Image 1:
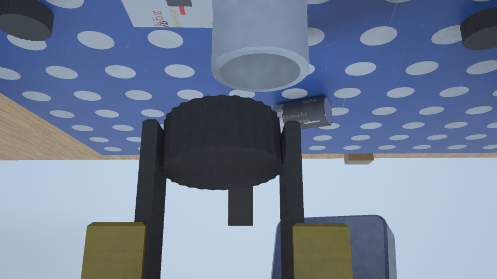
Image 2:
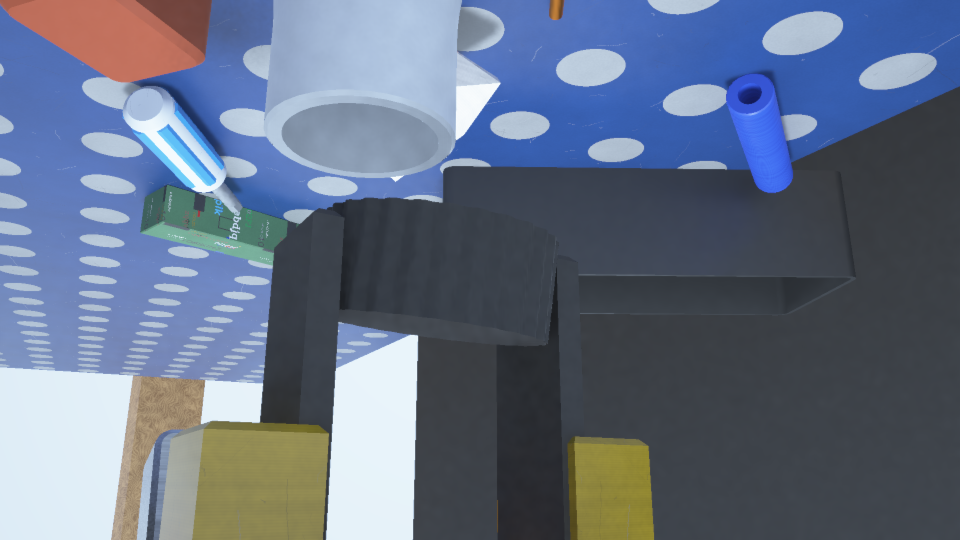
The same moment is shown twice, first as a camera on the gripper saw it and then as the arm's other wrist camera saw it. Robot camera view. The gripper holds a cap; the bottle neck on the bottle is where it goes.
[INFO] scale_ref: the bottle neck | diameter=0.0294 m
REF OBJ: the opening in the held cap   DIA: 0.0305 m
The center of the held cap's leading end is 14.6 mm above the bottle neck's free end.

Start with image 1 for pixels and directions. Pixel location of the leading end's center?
(222, 125)
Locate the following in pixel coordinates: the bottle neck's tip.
(260, 73)
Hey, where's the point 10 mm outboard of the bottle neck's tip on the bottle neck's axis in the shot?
(260, 104)
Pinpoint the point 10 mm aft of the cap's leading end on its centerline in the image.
(223, 155)
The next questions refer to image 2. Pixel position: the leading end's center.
(443, 231)
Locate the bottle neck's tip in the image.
(361, 141)
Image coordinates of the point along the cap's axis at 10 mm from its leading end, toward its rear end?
(433, 296)
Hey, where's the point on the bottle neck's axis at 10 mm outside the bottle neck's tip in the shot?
(358, 201)
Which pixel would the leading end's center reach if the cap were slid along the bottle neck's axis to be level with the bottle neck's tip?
(444, 142)
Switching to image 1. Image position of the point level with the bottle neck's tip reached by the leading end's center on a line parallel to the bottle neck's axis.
(223, 81)
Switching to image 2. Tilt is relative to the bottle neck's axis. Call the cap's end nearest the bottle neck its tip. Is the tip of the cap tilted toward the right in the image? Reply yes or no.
yes
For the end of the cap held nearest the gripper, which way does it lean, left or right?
left
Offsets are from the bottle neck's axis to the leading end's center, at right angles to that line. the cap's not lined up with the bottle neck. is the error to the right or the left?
to the right
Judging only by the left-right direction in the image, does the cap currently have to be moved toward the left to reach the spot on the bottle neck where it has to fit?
Yes
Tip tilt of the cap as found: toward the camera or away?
As found, the tip is tilted 7° toward the camera.
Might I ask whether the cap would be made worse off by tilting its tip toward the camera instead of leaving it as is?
Yes
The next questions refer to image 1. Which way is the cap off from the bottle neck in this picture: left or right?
left
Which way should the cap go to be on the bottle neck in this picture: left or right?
right
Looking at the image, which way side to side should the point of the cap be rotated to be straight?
Right
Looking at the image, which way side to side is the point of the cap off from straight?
Left
